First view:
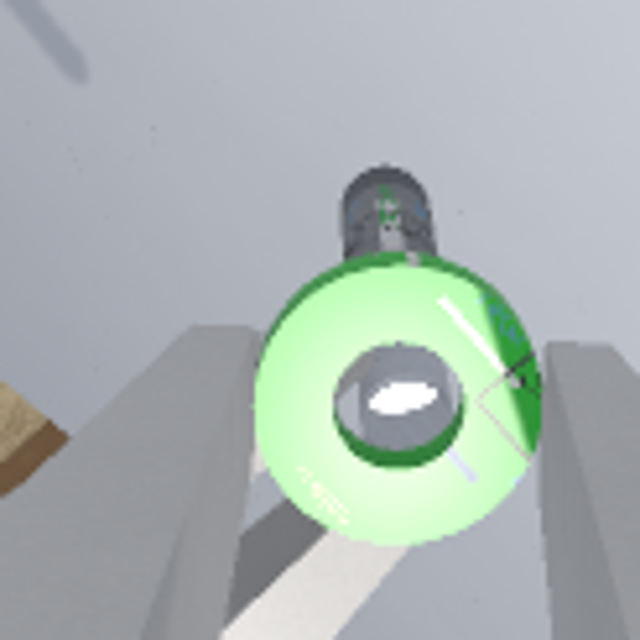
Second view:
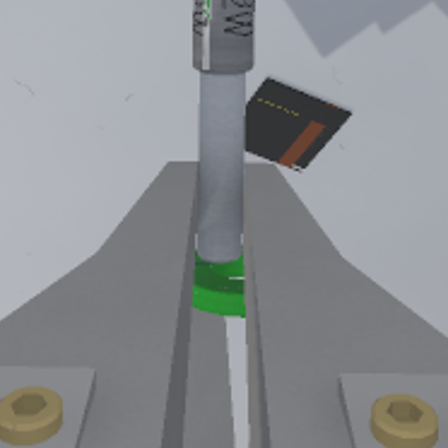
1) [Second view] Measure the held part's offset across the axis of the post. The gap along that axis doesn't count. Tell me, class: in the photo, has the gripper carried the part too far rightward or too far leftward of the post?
It has carried it too far rightward.
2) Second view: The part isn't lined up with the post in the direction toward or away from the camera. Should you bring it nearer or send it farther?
Nearer
